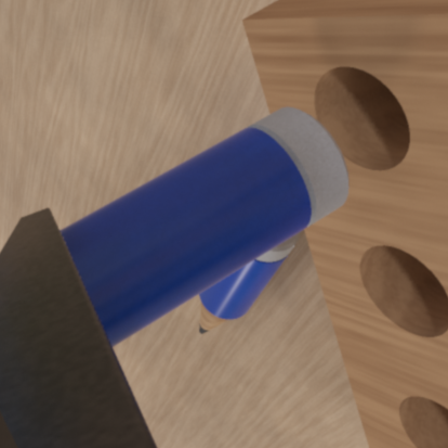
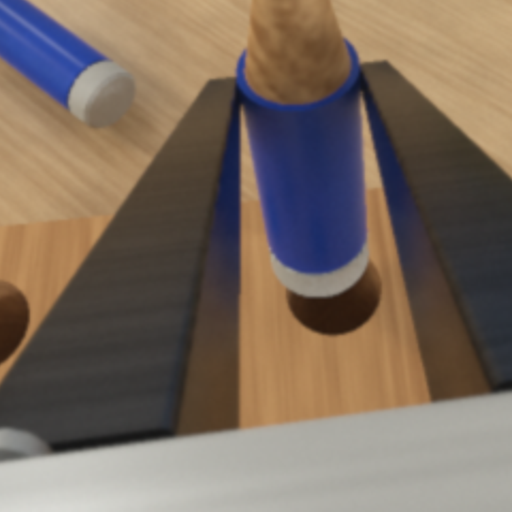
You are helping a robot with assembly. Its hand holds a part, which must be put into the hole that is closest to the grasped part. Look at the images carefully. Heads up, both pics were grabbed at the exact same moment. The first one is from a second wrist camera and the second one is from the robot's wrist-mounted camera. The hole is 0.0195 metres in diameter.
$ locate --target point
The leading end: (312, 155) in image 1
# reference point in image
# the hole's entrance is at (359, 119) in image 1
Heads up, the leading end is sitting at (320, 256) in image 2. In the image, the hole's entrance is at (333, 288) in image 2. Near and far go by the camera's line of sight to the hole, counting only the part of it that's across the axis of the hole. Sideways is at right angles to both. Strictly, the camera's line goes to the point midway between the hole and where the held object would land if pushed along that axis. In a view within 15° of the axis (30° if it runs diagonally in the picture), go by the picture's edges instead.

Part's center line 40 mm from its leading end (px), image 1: (110, 273)
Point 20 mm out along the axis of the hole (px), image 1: (279, 175)
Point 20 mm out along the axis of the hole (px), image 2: (330, 245)
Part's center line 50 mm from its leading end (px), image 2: (298, 72)
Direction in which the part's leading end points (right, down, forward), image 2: [0.04, 0.72, 0.69]
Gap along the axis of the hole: 9.9 mm
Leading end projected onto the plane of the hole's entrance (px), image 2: (322, 277)
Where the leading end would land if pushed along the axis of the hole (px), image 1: (350, 129)
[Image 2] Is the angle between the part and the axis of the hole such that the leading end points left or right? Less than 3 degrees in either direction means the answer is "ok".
ok
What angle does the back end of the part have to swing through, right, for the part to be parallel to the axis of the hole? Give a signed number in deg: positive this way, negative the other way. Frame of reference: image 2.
+1
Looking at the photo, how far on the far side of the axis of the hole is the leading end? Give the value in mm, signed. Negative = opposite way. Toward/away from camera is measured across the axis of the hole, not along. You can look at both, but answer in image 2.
+2.6
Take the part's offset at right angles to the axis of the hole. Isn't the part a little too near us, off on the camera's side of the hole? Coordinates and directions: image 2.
No
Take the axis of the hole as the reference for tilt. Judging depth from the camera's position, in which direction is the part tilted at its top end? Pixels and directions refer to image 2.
Away from the camera's position
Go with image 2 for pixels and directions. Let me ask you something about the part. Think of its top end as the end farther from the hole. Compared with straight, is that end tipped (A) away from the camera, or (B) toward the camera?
A
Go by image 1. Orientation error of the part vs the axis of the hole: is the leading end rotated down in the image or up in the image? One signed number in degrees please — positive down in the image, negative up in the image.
+4
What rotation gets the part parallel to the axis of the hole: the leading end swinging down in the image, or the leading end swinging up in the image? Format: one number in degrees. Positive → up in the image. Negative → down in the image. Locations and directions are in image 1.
+4
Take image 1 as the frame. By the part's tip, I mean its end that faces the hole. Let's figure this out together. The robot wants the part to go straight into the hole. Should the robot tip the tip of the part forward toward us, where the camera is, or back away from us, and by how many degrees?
Back away from us, 8 degrees.
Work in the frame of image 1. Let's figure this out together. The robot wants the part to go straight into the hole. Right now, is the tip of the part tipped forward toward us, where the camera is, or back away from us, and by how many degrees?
Forward toward us, 8 degrees.
